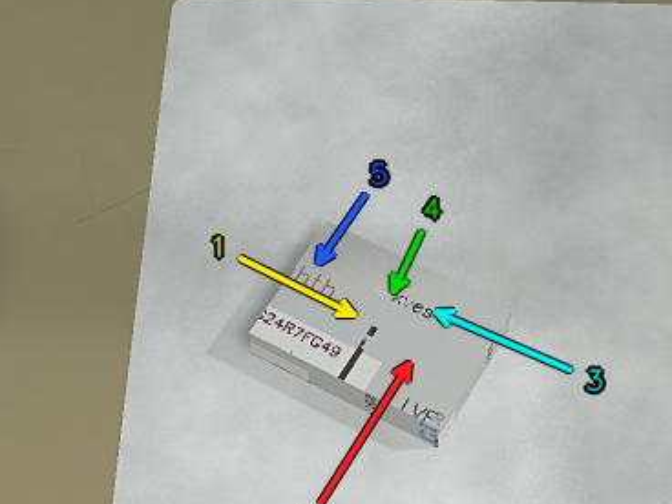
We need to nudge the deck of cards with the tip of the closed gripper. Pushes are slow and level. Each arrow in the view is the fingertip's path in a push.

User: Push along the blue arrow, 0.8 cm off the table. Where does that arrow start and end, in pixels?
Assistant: From (365, 195) to (318, 262)

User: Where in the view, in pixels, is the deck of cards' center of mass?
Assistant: (380, 331)

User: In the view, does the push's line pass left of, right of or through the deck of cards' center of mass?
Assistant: Left of it

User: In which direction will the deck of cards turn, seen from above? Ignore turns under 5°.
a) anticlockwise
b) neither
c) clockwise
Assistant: a
